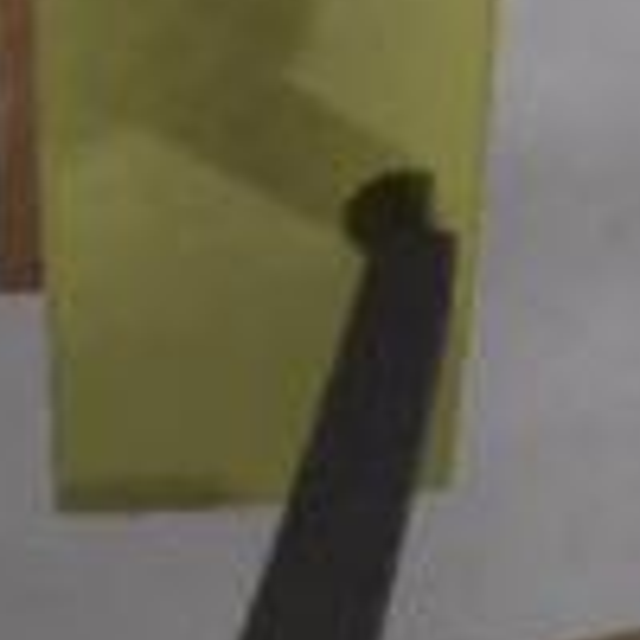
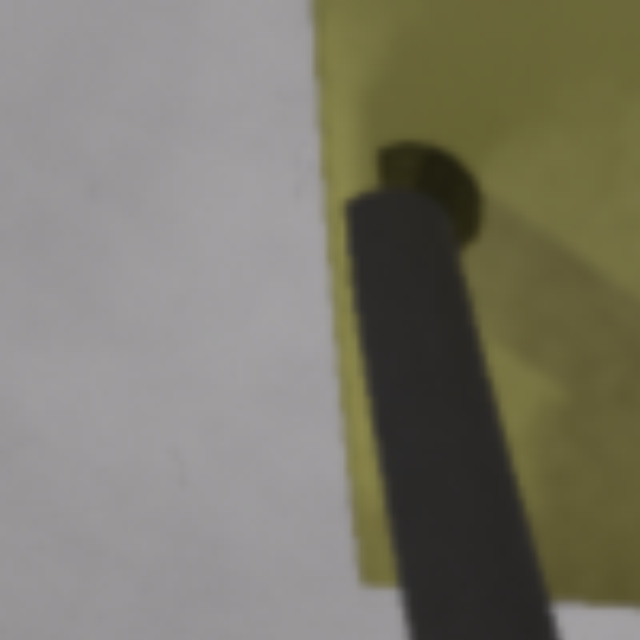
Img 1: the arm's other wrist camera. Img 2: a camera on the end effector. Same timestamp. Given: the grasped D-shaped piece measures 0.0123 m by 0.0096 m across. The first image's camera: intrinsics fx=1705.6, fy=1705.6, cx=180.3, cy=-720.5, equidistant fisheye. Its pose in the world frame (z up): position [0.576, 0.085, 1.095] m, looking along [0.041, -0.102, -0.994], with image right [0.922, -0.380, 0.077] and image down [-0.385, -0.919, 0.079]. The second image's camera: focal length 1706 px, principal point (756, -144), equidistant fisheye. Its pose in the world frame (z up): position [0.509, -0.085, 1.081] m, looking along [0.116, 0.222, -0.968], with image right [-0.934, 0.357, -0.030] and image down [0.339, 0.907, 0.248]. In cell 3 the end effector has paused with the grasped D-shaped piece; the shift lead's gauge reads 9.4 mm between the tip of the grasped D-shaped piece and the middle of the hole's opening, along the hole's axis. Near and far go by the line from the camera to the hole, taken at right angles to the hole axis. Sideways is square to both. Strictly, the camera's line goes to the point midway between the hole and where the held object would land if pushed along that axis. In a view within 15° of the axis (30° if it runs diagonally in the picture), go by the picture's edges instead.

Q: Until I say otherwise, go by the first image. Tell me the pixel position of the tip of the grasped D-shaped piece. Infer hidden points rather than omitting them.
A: (423, 271)
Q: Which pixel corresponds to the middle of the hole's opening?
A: (399, 216)
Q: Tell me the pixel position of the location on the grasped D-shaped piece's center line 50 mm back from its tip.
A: (346, 565)
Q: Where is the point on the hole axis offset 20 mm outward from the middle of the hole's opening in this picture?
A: (437, 328)
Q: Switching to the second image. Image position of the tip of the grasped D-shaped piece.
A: (385, 242)
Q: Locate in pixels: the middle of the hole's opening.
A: (417, 204)
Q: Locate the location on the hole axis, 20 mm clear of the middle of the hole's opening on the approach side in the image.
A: (366, 310)
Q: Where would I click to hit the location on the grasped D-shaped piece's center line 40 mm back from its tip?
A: (449, 569)
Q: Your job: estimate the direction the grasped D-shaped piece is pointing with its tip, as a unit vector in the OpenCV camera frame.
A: [-0.28, -0.37, 0.89]
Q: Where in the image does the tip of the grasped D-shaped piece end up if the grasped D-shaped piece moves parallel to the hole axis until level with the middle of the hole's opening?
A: (409, 196)
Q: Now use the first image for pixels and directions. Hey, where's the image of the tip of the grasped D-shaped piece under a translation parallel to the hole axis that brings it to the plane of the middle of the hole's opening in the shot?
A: (405, 221)
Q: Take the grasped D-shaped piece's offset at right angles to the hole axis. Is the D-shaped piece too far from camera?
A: Yes
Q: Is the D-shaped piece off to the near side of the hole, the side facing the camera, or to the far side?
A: far
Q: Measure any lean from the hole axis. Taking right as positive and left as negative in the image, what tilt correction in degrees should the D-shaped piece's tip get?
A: -15°
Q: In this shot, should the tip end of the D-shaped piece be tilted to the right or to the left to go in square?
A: It should be tilted to the left.
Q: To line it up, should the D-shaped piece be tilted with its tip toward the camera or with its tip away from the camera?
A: Tilt it 13° with its tip toward the camera.
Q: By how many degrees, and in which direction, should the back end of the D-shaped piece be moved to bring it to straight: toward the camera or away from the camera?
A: 13°, away from the camera
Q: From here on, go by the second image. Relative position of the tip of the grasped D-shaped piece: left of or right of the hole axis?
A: left
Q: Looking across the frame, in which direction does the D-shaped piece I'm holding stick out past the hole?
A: To the left.
